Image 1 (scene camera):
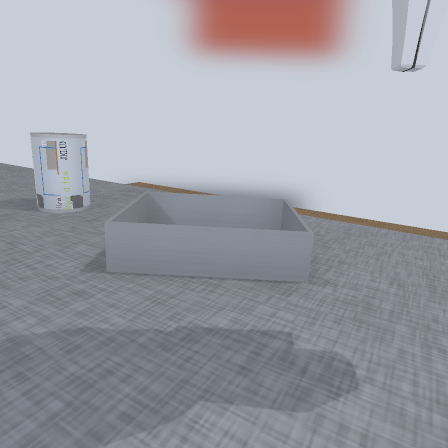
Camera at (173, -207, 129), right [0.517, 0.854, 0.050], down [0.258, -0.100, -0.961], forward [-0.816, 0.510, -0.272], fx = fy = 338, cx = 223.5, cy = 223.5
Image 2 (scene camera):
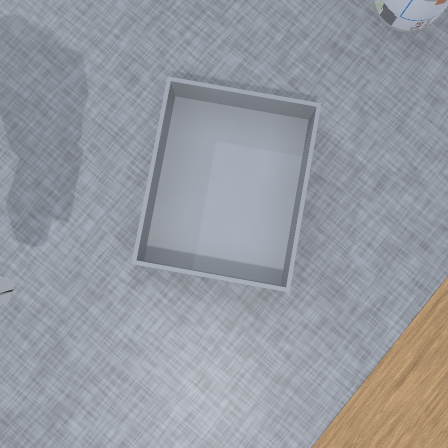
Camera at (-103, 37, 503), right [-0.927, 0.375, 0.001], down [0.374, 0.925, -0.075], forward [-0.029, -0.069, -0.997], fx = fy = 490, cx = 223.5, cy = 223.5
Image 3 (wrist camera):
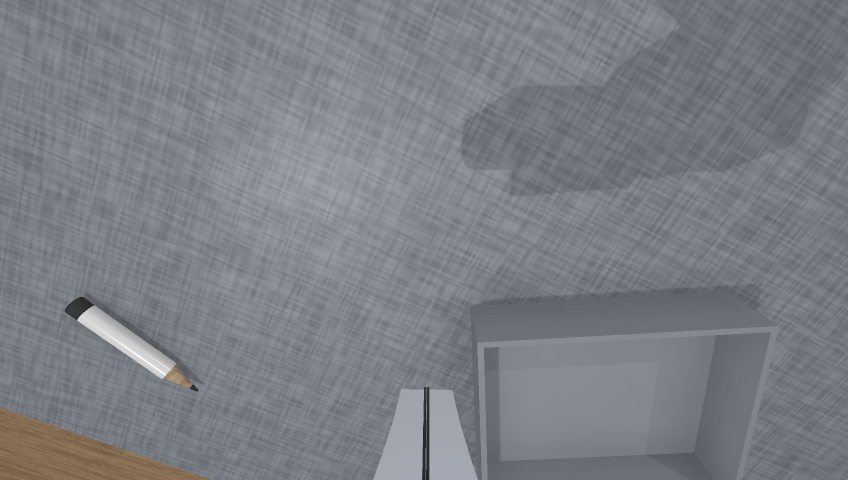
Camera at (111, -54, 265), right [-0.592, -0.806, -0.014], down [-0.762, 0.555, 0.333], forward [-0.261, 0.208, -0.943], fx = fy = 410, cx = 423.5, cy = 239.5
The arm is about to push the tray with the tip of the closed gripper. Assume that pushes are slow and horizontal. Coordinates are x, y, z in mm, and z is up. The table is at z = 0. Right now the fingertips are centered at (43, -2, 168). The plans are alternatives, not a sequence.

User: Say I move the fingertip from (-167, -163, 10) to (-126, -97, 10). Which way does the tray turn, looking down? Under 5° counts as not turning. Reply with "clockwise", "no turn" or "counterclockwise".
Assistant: counterclockwise

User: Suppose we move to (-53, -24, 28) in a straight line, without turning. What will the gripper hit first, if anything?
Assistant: The tray

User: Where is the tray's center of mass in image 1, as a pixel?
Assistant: (212, 236)

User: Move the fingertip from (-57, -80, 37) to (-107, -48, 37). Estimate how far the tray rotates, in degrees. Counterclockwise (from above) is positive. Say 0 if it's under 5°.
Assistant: 0

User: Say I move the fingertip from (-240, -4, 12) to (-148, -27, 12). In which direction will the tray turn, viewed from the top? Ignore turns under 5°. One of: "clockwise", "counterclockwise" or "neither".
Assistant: neither
